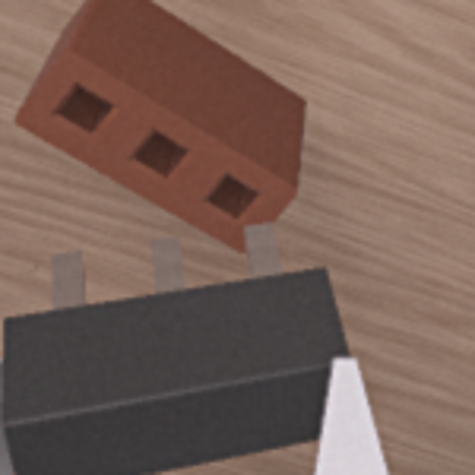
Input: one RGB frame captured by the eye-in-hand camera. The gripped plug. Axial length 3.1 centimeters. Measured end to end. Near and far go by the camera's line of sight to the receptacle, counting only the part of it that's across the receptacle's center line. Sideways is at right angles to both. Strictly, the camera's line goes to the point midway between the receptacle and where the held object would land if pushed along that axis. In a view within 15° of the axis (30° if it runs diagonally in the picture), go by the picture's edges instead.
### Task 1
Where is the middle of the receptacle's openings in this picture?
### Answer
(160, 157)
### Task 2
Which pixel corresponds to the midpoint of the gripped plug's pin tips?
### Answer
(165, 248)
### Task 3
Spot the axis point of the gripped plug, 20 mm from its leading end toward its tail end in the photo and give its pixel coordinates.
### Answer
(179, 359)
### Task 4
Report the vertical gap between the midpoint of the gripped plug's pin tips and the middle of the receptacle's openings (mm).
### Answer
16.5
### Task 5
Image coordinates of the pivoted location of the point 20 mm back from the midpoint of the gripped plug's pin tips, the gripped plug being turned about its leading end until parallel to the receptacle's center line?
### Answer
(140, 342)
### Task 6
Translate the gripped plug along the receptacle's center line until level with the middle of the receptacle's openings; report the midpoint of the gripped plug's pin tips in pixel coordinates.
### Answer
(182, 185)
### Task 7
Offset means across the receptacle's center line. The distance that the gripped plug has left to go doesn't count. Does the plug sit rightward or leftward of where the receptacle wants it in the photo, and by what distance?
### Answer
Rightward, 3.9 mm
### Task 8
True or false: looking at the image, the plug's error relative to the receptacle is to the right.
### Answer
True
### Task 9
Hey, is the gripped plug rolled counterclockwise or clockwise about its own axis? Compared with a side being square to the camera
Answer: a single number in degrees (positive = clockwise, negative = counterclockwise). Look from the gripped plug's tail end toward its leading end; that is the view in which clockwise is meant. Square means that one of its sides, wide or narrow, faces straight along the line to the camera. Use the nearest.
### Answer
1
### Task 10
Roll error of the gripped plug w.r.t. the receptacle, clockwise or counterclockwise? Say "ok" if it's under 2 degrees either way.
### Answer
Counterclockwise
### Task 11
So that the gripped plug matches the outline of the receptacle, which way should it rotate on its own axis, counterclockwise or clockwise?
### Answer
Clockwise
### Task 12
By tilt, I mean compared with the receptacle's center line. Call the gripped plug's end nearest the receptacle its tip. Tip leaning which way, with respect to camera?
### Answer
Toward the camera.
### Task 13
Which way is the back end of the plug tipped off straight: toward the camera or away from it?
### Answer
The back end is tipped away from the camera.
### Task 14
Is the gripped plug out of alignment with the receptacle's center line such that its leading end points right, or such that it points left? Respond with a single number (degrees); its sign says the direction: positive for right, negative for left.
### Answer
-14
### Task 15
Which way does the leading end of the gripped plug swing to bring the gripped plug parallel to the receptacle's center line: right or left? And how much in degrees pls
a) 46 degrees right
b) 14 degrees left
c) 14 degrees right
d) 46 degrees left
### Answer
c
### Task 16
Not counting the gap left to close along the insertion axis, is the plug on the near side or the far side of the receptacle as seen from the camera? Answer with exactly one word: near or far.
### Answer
far
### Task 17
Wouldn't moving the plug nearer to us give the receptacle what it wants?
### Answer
Yes
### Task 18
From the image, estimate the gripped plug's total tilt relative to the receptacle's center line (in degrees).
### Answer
15
